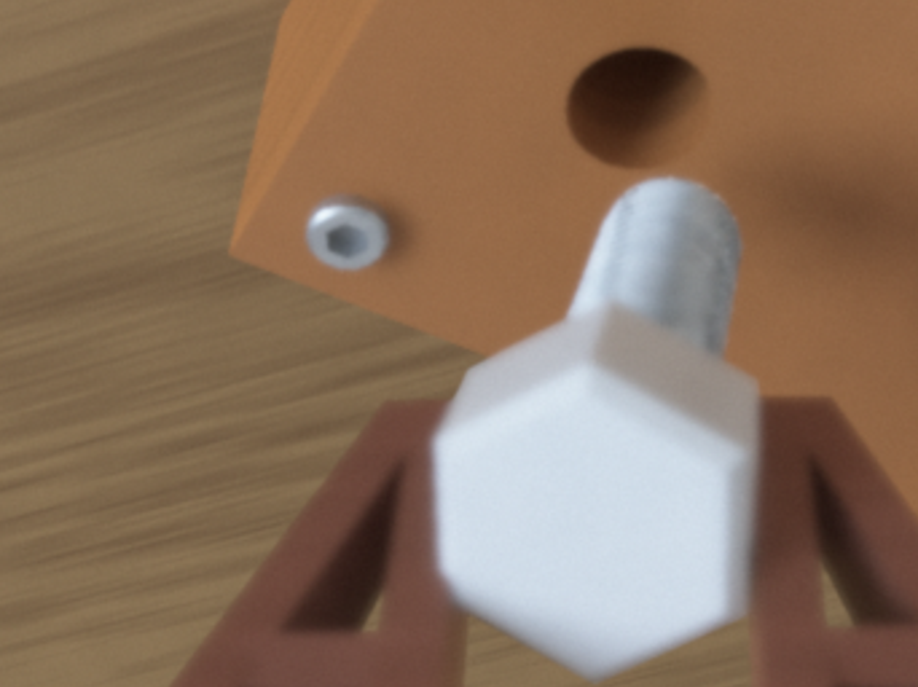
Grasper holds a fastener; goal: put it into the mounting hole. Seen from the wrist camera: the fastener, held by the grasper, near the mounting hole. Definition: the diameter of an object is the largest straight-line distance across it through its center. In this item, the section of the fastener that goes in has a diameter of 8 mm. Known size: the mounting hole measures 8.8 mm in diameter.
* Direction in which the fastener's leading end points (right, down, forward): [0.10, -0.27, 0.96]
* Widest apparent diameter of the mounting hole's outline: 149 px
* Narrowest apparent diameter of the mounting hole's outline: 122 px
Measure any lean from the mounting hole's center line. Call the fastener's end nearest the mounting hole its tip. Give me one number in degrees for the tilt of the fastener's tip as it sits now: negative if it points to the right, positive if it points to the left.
-8°
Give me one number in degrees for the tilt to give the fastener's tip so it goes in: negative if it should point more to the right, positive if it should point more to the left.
+8°
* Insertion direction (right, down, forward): [-0.06, -0.55, 0.83]
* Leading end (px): [672, 240]
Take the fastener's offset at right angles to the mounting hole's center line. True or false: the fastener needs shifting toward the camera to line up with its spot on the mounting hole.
True
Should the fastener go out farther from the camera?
No
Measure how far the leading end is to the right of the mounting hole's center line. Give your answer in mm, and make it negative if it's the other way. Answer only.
1.2
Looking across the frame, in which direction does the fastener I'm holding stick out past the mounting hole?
To the right.
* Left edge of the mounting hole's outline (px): [565, 115]
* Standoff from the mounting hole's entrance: 8.1 mm
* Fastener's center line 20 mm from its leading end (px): [628, 396]
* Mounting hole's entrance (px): [640, 109]
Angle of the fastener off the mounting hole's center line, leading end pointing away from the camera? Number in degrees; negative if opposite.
18
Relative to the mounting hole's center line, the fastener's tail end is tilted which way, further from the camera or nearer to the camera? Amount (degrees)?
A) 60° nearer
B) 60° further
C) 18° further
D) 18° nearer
D
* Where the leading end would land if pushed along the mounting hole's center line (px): [664, 156]
